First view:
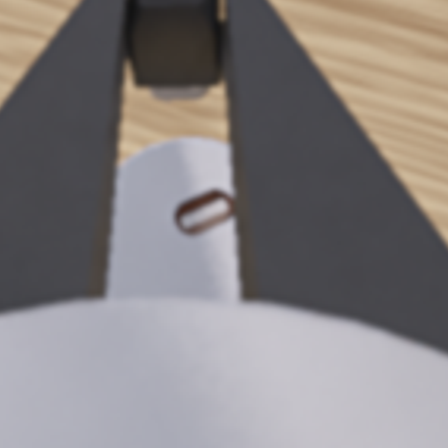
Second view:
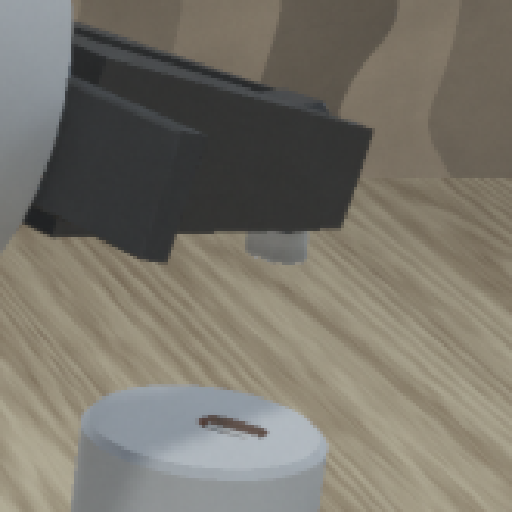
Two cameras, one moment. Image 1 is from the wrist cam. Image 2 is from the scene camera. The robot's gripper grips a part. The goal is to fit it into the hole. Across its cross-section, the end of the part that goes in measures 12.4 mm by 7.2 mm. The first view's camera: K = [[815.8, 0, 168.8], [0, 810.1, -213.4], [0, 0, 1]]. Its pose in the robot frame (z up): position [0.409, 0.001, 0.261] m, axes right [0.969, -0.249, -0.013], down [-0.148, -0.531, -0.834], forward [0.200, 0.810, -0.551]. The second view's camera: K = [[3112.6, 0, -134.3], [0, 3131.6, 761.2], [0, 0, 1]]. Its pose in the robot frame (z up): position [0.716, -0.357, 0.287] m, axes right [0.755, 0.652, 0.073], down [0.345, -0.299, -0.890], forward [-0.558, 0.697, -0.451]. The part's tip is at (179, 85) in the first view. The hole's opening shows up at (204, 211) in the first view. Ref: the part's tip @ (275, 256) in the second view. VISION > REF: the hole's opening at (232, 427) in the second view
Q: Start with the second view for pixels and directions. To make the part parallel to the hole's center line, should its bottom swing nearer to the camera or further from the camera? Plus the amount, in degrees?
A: further, 1°
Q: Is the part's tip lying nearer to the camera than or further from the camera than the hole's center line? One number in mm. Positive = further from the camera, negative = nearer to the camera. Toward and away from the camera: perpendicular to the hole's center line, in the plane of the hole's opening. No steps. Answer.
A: +10.0
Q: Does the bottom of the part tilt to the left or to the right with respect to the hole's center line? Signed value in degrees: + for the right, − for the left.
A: +3
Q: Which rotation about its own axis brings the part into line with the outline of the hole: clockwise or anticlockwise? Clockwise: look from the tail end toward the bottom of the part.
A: anticlockwise
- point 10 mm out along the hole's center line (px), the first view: (205, 184)
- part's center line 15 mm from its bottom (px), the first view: (175, 36)
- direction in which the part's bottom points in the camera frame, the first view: [0.06, 0.82, 0.57]
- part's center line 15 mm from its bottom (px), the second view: (282, 172)
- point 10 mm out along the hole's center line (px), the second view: (239, 373)
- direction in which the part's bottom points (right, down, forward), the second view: [-0.03, 0.90, 0.43]
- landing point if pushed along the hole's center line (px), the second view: (254, 410)
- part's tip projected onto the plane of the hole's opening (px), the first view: (180, 169)
